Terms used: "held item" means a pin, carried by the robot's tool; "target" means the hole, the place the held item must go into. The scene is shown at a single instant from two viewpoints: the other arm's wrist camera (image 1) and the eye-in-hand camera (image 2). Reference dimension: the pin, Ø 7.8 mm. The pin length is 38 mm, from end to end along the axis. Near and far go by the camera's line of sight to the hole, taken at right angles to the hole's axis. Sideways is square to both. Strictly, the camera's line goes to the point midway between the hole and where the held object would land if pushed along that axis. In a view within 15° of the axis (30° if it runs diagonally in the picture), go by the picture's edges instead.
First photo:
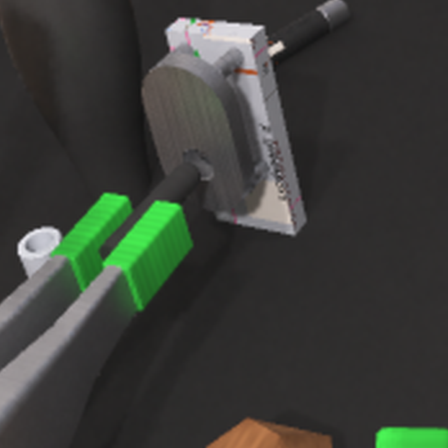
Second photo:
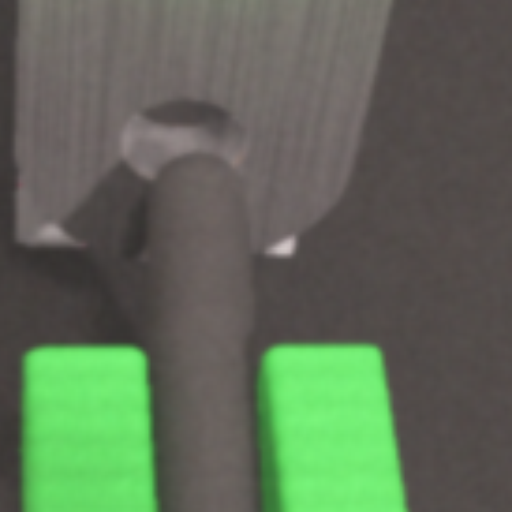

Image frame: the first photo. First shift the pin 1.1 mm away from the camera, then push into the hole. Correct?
Yes. It's already straight, so go ahead.
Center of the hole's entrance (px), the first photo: (198, 164)
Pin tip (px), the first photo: (194, 168)
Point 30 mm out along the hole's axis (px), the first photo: (134, 232)
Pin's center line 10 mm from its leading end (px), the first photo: (173, 190)
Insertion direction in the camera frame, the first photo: [0.37, -0.63, 0.68]
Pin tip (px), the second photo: (196, 165)
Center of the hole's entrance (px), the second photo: (184, 143)
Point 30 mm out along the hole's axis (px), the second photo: (192, 468)
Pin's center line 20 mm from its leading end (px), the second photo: (202, 377)
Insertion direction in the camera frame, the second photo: [0.05, -0.73, 0.68]
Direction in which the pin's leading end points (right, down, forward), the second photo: [0.05, -0.73, 0.68]
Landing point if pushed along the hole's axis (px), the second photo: (195, 138)
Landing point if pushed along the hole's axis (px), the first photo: (200, 162)
